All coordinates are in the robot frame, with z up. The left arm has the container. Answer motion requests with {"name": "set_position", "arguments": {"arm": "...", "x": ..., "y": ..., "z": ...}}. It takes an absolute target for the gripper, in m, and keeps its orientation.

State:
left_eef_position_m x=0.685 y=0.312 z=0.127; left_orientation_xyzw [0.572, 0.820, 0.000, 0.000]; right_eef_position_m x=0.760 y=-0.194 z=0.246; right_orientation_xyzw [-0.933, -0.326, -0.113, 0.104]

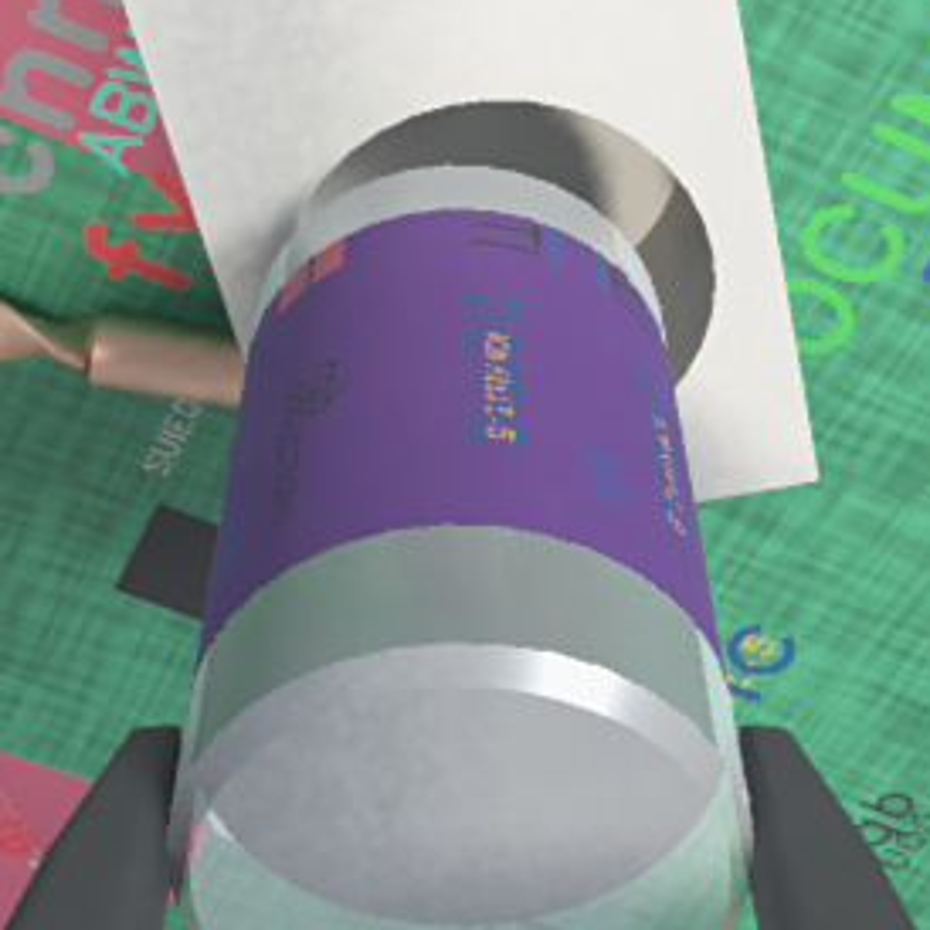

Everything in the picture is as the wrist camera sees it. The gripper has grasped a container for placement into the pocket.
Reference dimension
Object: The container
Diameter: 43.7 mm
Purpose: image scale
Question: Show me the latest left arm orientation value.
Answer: [0.572, 0.820, 0.000, 0.000]
